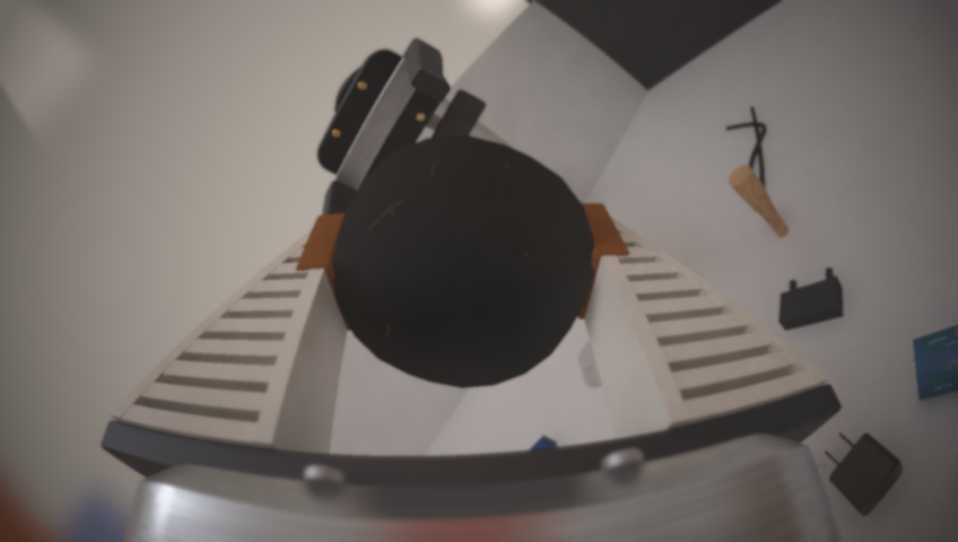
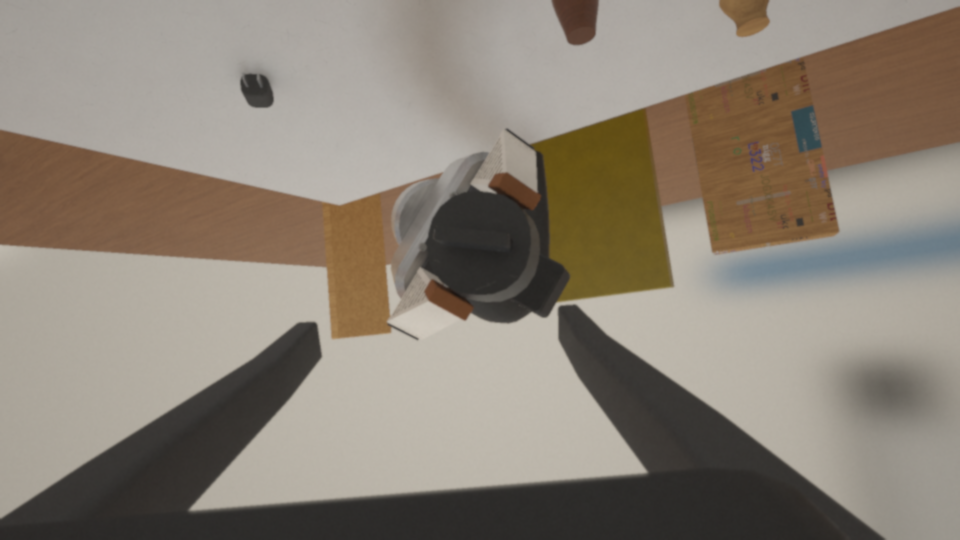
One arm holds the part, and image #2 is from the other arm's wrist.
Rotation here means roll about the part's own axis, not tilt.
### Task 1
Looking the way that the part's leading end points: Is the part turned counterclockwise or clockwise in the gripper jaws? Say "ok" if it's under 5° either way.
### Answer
Clockwise
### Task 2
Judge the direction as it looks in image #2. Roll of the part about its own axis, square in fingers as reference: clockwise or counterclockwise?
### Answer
Counterclockwise
